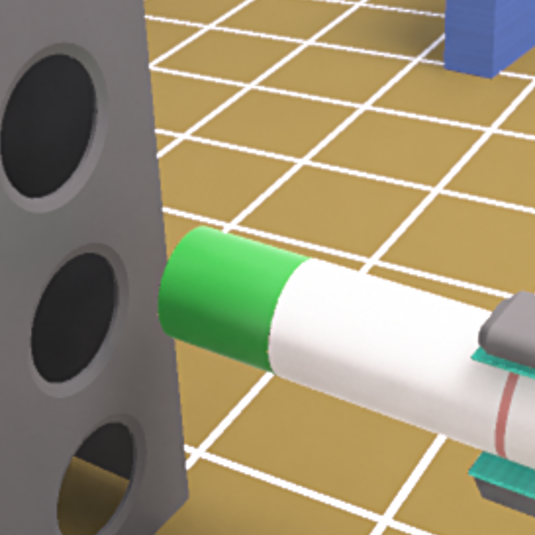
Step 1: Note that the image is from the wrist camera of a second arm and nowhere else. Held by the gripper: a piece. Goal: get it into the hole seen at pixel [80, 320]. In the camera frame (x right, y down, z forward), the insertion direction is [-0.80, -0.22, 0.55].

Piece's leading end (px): (188, 281)
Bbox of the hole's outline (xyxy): [34, 254, 122, 386]
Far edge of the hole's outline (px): (116, 331)
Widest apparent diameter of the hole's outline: 138 px
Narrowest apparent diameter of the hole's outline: 78 px
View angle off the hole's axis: 54.9 deg
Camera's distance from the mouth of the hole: 19.9 cm
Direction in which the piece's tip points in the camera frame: [-0.82, -0.24, 0.51]
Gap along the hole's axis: 10.6 mm
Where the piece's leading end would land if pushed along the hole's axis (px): (134, 264)
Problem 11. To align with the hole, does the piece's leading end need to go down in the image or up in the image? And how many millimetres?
11.1 mm down
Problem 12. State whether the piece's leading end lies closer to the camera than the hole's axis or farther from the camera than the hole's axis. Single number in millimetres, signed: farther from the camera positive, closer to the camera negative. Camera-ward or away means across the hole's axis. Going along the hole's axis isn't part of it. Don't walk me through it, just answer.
+9.5
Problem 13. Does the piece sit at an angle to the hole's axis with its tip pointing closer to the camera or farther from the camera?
Closer
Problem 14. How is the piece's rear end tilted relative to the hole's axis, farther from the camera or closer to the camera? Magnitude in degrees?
2.8 deg farther
